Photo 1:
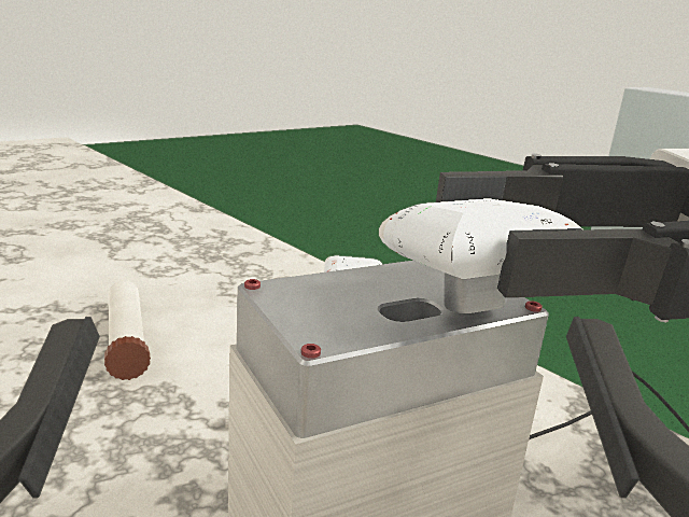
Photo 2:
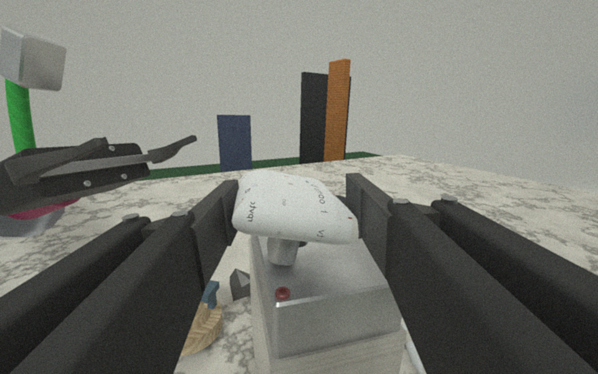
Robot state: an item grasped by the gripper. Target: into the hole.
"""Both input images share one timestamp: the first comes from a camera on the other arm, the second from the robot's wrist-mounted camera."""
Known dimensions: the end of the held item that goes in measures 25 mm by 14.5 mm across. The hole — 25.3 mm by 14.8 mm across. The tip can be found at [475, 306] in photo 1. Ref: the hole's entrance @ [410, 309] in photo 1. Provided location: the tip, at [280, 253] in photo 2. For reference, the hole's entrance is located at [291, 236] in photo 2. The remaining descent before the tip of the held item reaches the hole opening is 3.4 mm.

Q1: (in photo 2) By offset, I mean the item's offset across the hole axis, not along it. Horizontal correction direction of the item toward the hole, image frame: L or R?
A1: R

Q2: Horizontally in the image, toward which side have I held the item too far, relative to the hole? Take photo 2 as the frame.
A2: The left.

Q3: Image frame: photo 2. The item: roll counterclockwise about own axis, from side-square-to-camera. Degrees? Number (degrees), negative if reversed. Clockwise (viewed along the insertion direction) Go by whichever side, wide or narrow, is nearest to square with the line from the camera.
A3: 12

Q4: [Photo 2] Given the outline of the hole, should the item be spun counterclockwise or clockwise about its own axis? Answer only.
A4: counterclockwise

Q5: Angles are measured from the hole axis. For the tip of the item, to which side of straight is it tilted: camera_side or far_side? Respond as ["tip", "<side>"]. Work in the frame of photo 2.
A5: ["tip", "camera_side"]

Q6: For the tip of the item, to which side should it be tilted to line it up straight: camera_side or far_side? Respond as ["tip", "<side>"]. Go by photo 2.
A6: ["tip", "far_side"]

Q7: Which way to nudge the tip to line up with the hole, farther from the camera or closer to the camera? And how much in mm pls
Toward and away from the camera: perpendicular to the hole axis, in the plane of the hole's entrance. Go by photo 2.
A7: 24.4 mm farther

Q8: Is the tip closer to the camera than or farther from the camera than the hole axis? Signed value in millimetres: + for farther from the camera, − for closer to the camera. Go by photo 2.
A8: -24.4

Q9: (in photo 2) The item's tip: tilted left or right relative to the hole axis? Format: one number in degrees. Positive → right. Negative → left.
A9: -11

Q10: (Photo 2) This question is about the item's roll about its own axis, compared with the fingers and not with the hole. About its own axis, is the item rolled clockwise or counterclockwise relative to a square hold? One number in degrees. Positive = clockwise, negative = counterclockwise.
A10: -9
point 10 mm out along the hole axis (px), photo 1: [413, 286]
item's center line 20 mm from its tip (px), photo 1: [476, 257]
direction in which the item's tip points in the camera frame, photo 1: [0.02, 0.98, 0.21]
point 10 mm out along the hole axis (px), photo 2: [292, 222]
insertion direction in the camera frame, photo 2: [-0.02, 0.95, 0.30]
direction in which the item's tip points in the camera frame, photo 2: [-0.21, 0.95, 0.23]
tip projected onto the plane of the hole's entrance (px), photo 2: [280, 258]
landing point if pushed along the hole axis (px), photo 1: [473, 313]
